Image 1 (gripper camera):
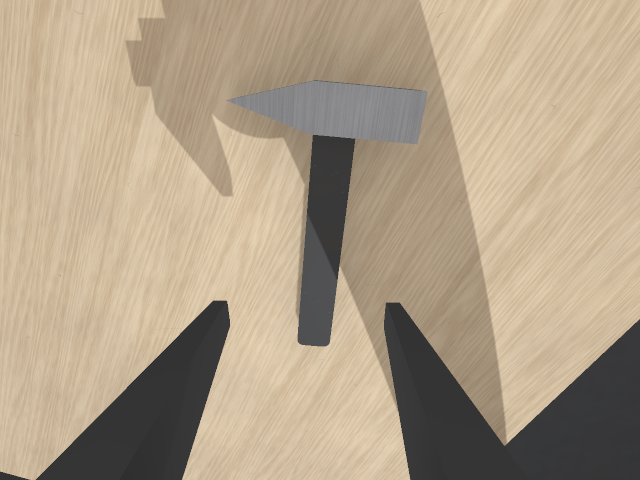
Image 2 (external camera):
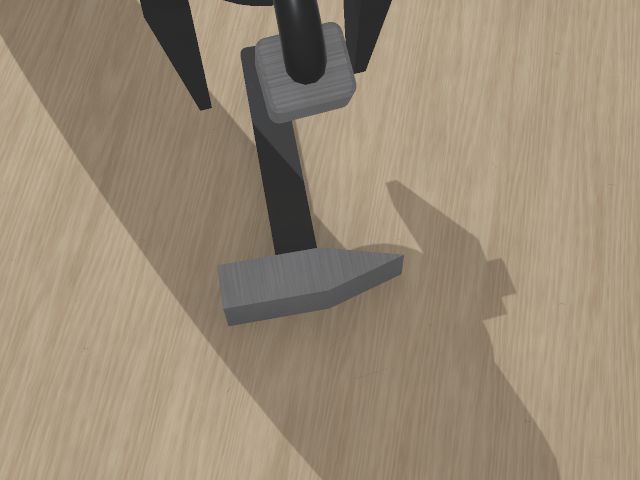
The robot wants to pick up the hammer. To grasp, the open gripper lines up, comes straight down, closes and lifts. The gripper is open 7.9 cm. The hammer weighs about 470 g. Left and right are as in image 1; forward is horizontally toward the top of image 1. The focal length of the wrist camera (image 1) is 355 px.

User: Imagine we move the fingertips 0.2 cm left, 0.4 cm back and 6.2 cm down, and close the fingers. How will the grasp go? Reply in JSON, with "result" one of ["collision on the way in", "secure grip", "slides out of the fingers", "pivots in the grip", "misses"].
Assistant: {"result": "pivots in the grip"}
